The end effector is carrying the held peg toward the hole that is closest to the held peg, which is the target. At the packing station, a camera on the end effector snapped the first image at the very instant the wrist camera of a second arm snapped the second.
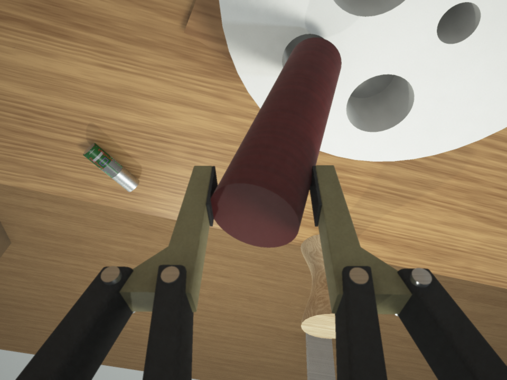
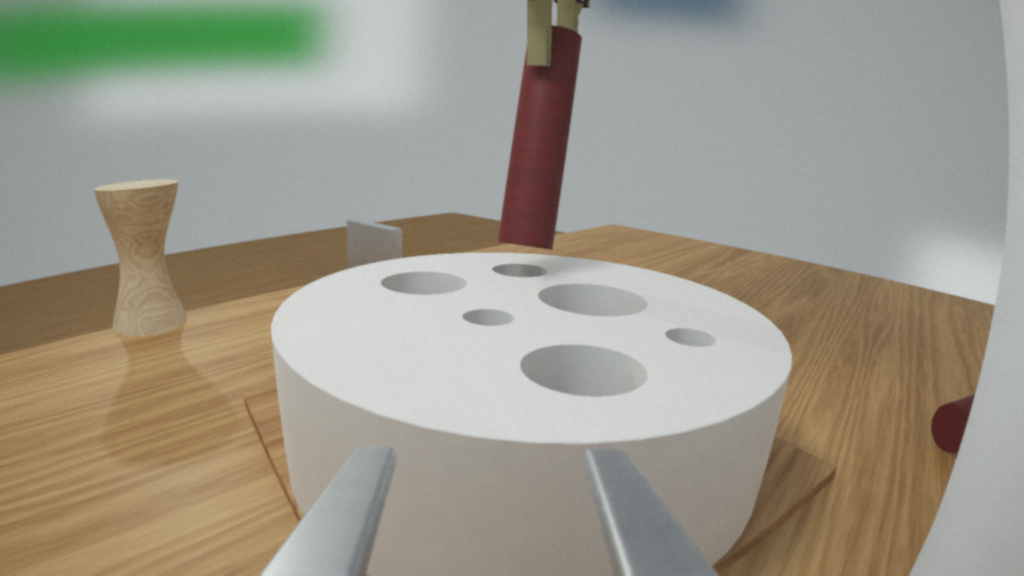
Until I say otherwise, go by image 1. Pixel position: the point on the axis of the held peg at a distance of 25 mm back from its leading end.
(306, 84)
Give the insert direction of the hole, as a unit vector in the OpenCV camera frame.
[0.08, -0.70, 0.71]
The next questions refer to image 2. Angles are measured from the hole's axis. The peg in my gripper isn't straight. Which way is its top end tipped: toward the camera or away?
Away from the camera.
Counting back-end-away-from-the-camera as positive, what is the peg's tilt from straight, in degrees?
11.7 degrees
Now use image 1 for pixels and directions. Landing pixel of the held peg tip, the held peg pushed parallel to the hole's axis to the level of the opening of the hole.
(313, 54)
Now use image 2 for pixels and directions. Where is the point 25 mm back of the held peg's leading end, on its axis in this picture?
(531, 200)
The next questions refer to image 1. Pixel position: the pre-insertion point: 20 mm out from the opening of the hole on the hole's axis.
(308, 74)
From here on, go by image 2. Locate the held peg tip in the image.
(524, 246)
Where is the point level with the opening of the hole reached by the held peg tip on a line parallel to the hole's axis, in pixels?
(523, 272)
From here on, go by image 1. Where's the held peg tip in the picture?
(314, 64)
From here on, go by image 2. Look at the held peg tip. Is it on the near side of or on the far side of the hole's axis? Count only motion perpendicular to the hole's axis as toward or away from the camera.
Near side
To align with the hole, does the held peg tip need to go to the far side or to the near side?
Far side
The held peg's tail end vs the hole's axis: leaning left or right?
Right
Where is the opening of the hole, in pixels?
(519, 270)
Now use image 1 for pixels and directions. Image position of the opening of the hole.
(307, 60)
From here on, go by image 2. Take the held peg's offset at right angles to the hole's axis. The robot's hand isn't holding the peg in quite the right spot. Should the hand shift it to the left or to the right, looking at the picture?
It should shift it to the left.
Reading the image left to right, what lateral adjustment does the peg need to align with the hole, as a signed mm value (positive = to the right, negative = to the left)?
-2.0 mm
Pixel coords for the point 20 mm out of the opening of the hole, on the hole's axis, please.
(521, 234)
